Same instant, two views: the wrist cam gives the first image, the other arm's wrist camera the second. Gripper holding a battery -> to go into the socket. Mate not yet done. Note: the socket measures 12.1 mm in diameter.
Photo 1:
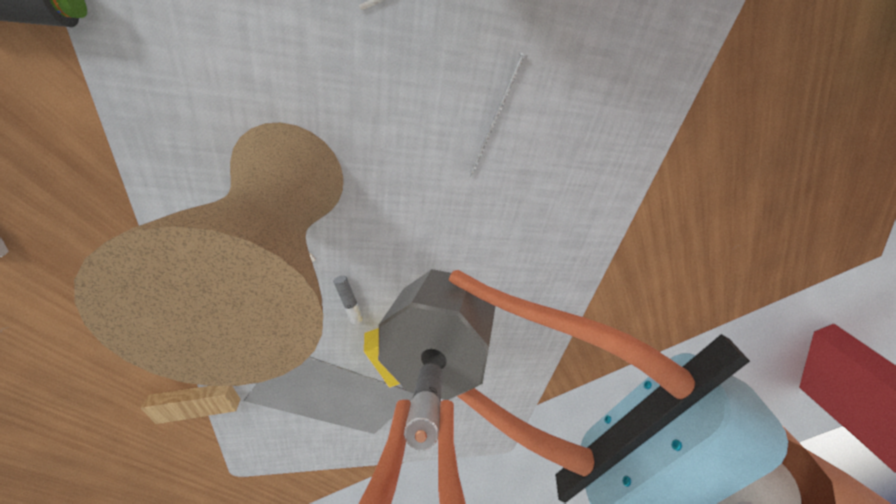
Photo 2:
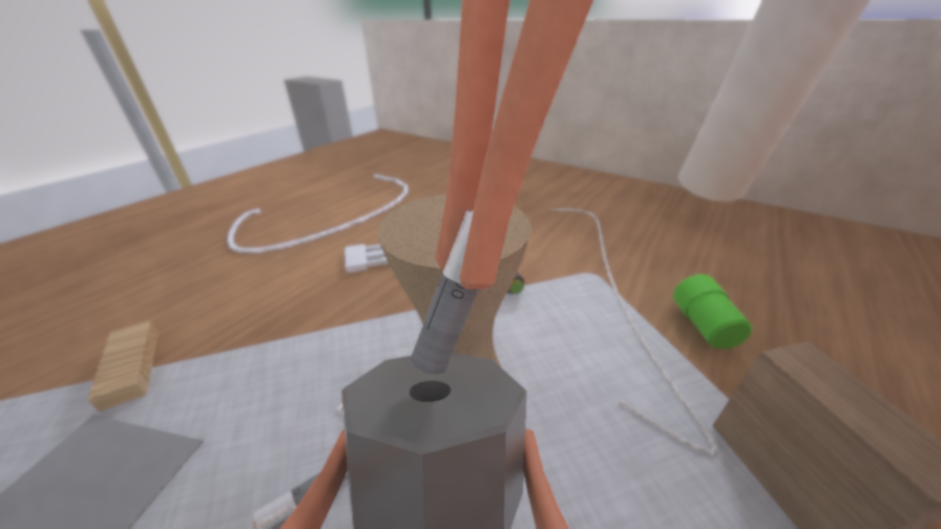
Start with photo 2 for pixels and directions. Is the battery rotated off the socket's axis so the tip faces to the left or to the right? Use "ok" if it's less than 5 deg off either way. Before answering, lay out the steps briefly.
Tip at (427, 364)
20 mm back along its center line: (453, 300)
If it were straight, that would be at (426, 295)
The difference has a component of 26.7 px to the right
At about 3.73 px/mm, that's 26.7 / 3.73 = 7.2 mm
Its back end leans asin(7.2 / 20) = 21° that way, so its tip points to the left
Answer: Left
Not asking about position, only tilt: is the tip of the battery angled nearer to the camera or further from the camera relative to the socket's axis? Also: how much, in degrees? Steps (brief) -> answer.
If it were straight, the battery would be seen about 65° from end-on
It's seen about 63° from end-on
Its back end leans 65 - 63 = 2° nearer to the camera, so its tip points further from the camera
Answer: Further, 2 deg
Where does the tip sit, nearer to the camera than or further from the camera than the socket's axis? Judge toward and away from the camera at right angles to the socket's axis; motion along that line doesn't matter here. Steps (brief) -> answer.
Photo 2: tip at (427, 364), socket at (430, 390)
Photo 1: tip at (430, 374), socket at (433, 359)
Let g be the gap along the axis, d the offset away from photo 2's camera, and s the offset to the right in photo 2
s ≈ -0.4 mm
In photo 2 it looks 7.0 mm out along the axis: 0.87 g + 0.49 d = 7.0
In photo 1 it looks 1.2 mm across the axis (right is positive): -1.0 d + 0.07 s = 1.2
Solving: g = 8.7 mm, d = -1.2 mm
Answer: Nearer
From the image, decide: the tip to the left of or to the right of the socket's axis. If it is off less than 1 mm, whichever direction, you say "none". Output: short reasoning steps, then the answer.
Tip at (427, 364), socket at (430, 390)
Gap along the axis ≈ 8.7 mm
Pushed straight in, it lands at (428, 392)
Its miss has a component of 1.5 px to the left
Scale that way ≈ 3.52 px/mm
Offset = 1.5 / 3.52 = 0.4 mm
Answer: none
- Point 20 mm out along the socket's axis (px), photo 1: (421, 392)
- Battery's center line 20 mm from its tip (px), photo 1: (427, 397)
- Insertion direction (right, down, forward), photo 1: [0.21, -0.39, 0.90]
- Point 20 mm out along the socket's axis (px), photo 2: (428, 324)
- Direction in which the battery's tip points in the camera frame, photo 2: [-0.36, 0.91, 0.19]
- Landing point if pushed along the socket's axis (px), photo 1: (435, 361)
